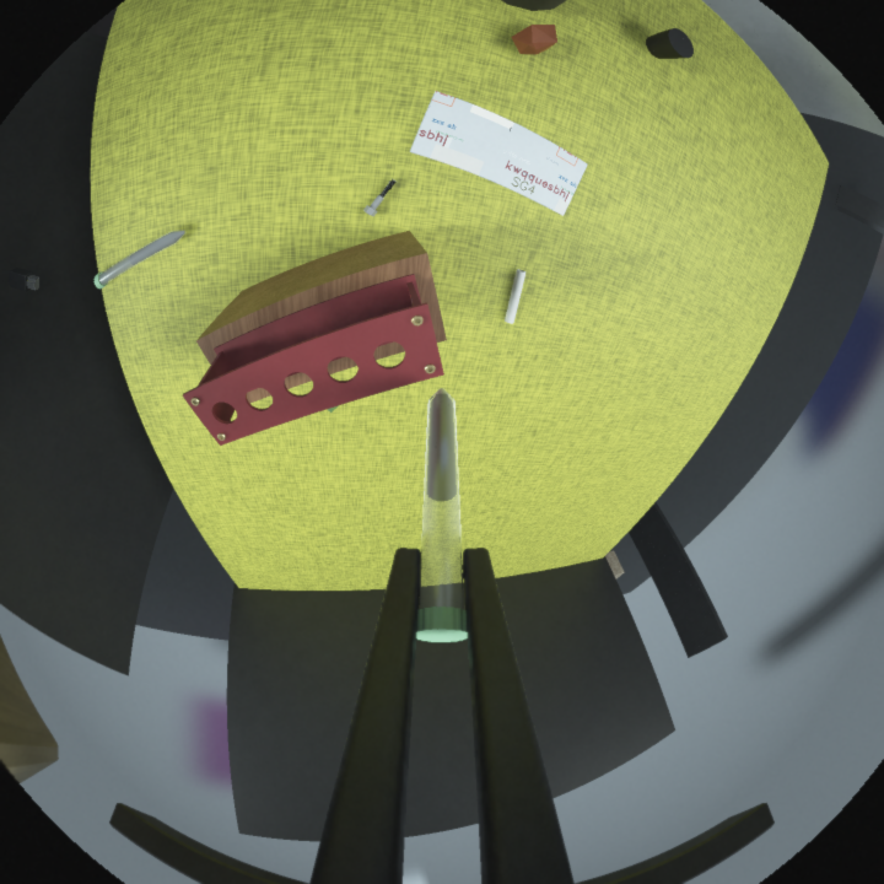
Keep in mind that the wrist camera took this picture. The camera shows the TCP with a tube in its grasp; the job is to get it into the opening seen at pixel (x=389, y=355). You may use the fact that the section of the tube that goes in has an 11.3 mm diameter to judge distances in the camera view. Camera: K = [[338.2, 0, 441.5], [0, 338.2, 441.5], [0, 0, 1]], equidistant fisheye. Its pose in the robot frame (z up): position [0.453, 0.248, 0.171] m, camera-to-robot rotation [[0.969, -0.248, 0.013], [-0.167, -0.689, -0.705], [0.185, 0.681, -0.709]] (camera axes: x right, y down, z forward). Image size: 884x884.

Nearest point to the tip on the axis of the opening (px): [390, 361]
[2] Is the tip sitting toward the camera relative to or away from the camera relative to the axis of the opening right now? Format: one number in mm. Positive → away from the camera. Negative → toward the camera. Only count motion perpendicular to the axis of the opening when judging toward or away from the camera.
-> 20
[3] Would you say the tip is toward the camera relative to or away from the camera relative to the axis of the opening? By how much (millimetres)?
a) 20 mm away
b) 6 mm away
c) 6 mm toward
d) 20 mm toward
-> a
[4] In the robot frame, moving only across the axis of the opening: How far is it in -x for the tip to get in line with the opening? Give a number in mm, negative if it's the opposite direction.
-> 18
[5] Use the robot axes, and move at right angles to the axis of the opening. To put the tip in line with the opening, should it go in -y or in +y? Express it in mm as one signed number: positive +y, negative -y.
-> 21
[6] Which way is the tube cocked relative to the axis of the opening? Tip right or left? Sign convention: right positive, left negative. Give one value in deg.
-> 10
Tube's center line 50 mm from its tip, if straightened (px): [469, 476]
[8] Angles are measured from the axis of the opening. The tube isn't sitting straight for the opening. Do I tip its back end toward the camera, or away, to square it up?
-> Away
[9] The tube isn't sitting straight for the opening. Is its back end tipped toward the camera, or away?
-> Toward
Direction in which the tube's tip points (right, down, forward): [0.00, -0.68, 0.73]
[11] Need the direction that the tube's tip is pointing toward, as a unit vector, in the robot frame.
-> [0.18, -0.04, -0.98]
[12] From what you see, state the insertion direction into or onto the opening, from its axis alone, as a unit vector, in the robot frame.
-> [0.00, 0.00, -1.00]
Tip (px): [441, 390]
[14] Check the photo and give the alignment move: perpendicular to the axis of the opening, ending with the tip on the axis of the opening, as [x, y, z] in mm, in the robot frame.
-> [-17.8, 20.7, 0.0]
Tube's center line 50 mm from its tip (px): [441, 477]
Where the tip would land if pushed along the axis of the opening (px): [439, 384]
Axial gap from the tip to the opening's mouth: 5 mm
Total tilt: 11°
